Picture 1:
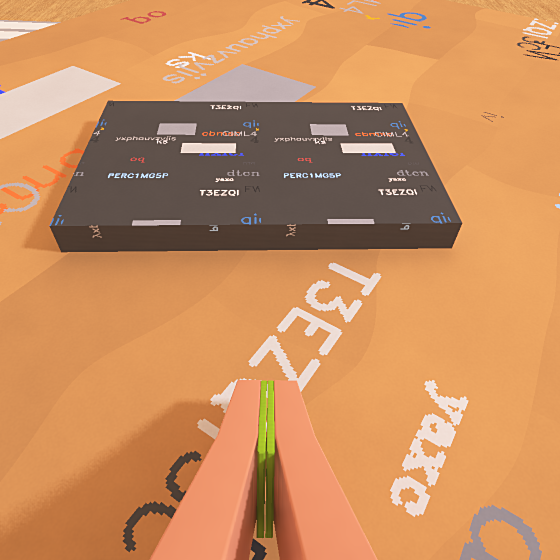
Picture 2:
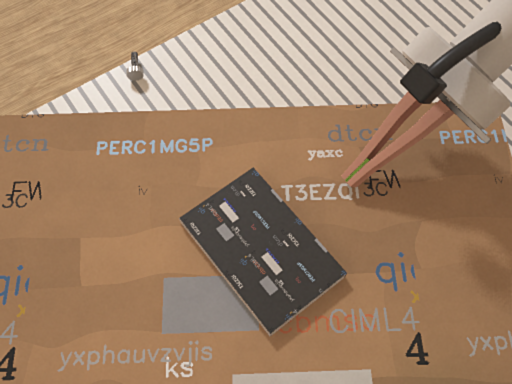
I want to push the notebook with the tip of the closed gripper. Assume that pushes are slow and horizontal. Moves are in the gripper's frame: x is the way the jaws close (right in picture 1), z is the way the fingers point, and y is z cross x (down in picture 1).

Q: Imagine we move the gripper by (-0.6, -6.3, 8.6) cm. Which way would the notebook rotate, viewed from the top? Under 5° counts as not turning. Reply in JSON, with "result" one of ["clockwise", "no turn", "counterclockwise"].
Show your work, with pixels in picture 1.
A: The push goes from (266, 413) to (257, 173).
In picture 1, it goes mostly up.
The center of mass is at (259, 165).
The push's line passes through the center of mass.
Pushing up, through the center of mass, slides it with almost no turn.
Answer: {"result": "no turn"}
